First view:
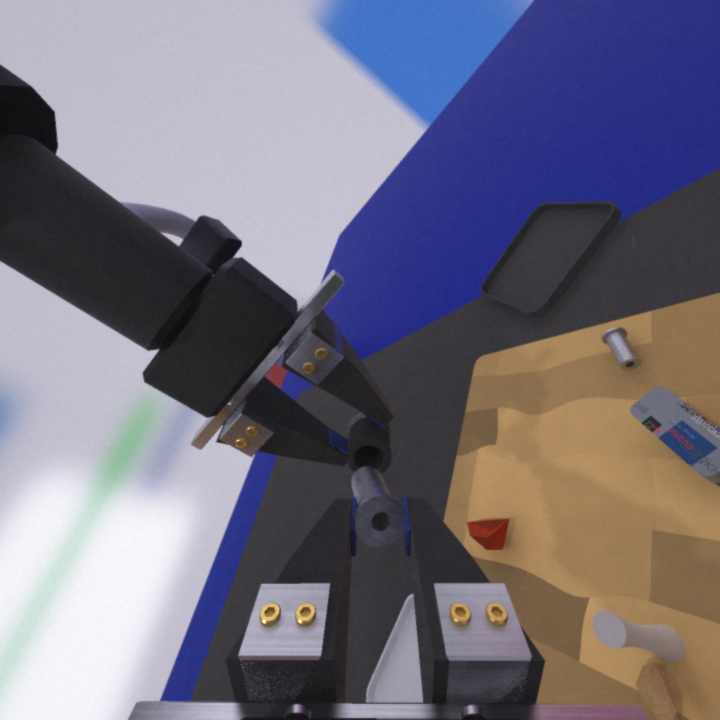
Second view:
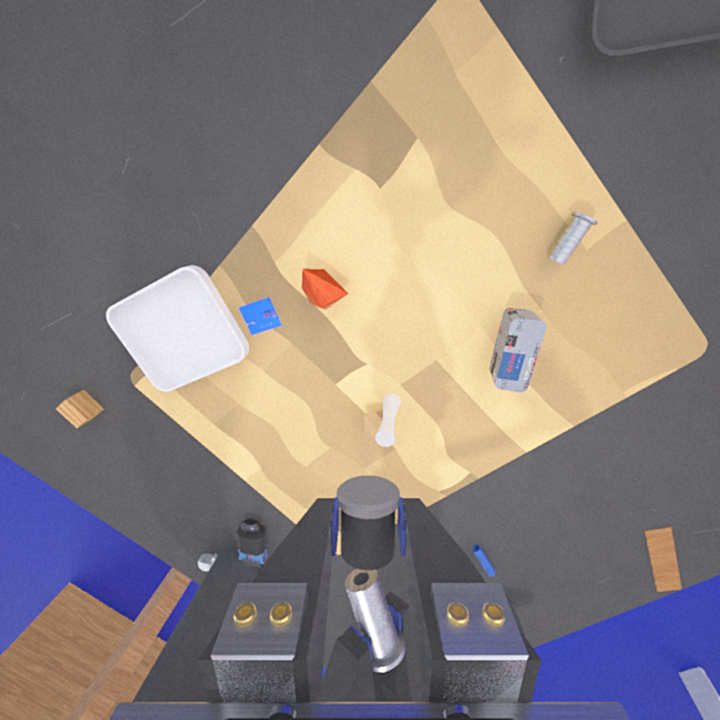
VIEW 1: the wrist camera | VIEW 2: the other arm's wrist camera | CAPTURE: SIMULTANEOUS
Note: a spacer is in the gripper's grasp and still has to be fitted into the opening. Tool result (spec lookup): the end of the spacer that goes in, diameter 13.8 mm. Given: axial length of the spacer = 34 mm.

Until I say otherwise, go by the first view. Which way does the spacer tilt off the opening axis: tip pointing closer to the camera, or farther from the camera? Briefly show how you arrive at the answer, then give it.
Tip at (366, 481)
30 mm back along its center line: (379, 516)
If it were straight, that would be at (365, 535)
The difference has a component of 16.5 px closer to the camera
At about 2.19 px/mm, that's 16.5 / 2.19 = 7.5 mm
Its rear end leans asin(7.5 / 30) = 14° that way, so its tip points farther from the camera
So: Farther
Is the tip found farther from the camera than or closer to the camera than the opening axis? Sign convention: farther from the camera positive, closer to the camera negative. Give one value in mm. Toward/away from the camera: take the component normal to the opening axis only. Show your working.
The first view: tip at (366, 481), opening at (369, 458)
The second view: tip at (361, 578), opening at (367, 551)
Let g be the gap along the axis, d the offset away from the first view's camera, and s the offset to the right in the first view
s ≈ -0.7 mm
In the first view it looks 9.7 mm out along the axis: 0.57 g + 0.82 d = 9.7
In the second view it looks 9.9 mm out along the axis: 0.79 g - 0.4 d - 0.47 s = 9.9
Solving: g = 13.4 mm, d = 2.5 mm
So: +2.5
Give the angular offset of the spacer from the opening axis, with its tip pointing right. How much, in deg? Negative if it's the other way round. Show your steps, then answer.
Tip at (366, 481)
30 mm back along its center line: (379, 516)
If it were straight, that would be at (365, 535)
The difference has a component of 13.3 px right
At about 2.78 px/mm, that's 13.3 / 2.78 = 4.8 mm
Its rear end leans asin(4.8 / 30) = 9° that way, so its tip points left
So: -9
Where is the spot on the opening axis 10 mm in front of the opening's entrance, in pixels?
(368, 471)
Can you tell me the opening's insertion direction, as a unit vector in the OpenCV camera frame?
[0.02, -0.34, 0.94]
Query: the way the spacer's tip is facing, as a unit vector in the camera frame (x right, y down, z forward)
[-0.15, -0.09, 0.99]
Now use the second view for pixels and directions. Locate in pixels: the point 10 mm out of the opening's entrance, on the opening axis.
(367, 573)
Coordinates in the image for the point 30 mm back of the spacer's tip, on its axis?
(381, 641)
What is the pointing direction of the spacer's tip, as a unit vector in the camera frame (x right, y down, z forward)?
[-0.28, -0.95, -0.13]
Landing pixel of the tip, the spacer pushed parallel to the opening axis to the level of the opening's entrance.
(361, 549)
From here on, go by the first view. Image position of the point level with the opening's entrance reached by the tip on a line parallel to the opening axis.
(367, 463)
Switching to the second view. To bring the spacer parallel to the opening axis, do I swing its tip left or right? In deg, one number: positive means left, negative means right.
-17
